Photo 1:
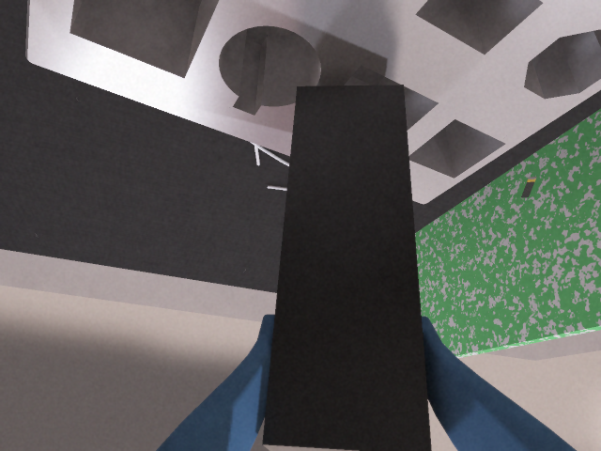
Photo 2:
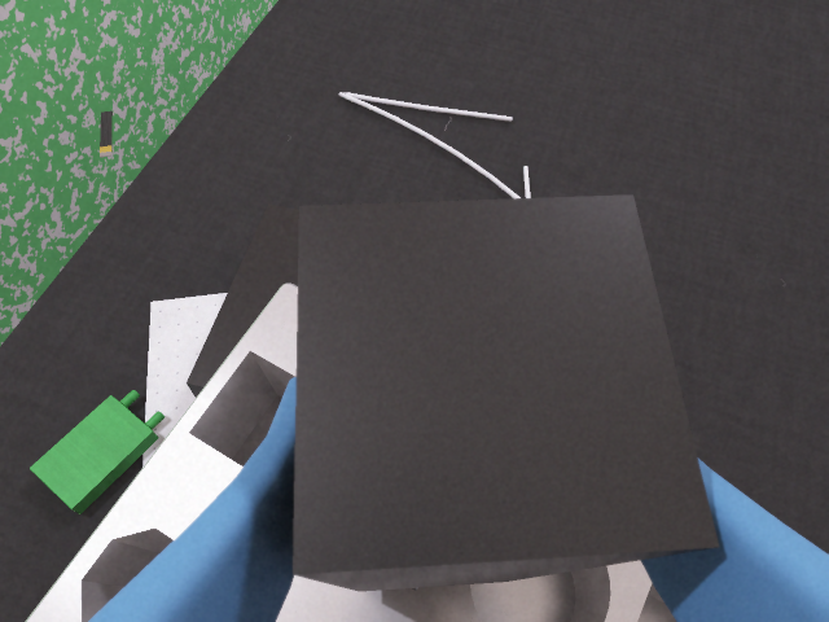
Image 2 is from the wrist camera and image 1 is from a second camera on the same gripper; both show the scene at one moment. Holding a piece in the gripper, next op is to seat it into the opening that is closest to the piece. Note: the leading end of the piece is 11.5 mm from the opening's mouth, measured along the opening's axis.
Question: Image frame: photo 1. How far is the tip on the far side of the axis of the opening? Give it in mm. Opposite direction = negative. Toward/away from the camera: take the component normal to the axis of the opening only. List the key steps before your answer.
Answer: Tip at (348, 123), opening at (371, 114)
Gap along the axis ≈ 11.5 mm
Pushed straight in, it lands at (348, 103)
Its miss has a component of 13.5 px to the near side
Scale that way ≈ 1.58 px/mm
Offset = 13.5 / 1.58 = 8.5 mm
So: -8.5

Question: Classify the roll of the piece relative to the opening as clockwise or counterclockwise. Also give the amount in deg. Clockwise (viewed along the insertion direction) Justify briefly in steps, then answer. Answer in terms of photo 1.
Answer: Across its tip, its midline runs from (300, 123) to (398, 122)
Matched to the opening, that would run from (307, 103) to (387, 141)
So it's rolled about 34° counterclockwise
So: counterclockwise, 34°

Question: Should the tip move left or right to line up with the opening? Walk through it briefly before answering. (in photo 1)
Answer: Tip at (348, 123), opening at (371, 114)
Gap along the axis ≈ 11.5 mm
Pushed straight in, it lands at (348, 103)
Its miss has a component of 22.9 px left
Scale that way ≈ 2.26 px/mm
Offset = 22.9 / 2.26 = 10.1 mm
So: right

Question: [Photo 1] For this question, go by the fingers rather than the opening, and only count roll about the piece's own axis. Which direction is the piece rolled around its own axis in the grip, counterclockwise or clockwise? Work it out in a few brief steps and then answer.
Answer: Across its tip, its midline runs from (300, 123) to (398, 122)
Square in the fingers, that would run from (300, 121) to (397, 124)
So it's rolled about 3° counterclockwise
So: counterclockwise

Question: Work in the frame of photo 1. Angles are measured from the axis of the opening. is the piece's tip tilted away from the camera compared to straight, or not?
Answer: yes

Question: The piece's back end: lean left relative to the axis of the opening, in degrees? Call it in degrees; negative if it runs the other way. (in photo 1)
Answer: 2
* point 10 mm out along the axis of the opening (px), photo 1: (372, 131)
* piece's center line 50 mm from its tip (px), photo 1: (347, 222)
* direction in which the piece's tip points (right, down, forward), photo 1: [0.06, -0.85, 0.52]
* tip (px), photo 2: (427, 510)
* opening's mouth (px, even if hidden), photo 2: (391, 492)
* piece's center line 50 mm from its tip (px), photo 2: (439, 481)
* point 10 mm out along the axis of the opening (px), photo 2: (390, 486)
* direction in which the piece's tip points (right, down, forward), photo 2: [-0.03, 0.42, 0.91]
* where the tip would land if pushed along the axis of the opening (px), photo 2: (427, 516)
